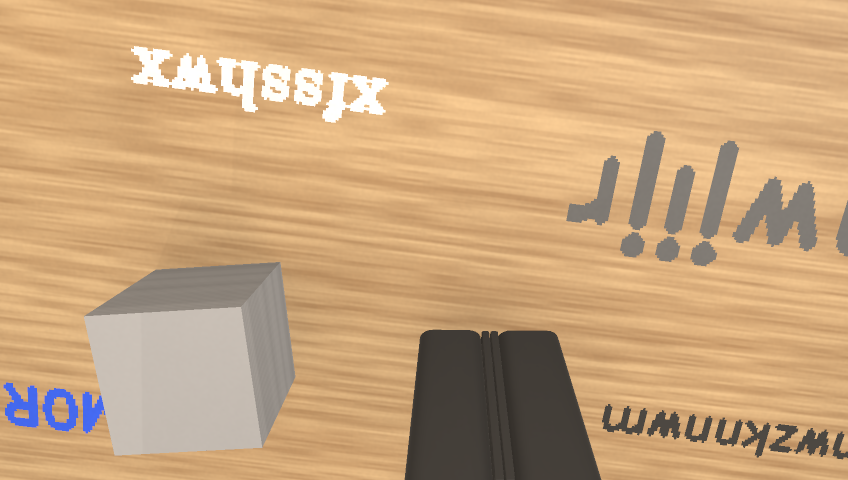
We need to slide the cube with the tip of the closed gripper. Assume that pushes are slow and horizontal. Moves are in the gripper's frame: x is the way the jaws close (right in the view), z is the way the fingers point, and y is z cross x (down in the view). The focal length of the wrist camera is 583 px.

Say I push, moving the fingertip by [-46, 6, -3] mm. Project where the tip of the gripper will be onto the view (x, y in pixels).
[217, 396]

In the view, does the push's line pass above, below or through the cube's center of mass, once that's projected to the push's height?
Below it

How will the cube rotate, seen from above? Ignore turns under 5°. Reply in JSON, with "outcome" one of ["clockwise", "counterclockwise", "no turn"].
{"outcome": "clockwise"}
